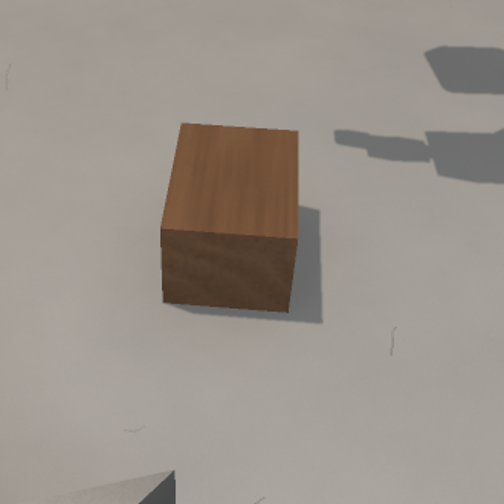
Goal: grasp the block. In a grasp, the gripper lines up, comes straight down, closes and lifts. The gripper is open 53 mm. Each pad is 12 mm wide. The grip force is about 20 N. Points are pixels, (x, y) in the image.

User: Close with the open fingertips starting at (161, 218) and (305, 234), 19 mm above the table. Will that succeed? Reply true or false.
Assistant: true
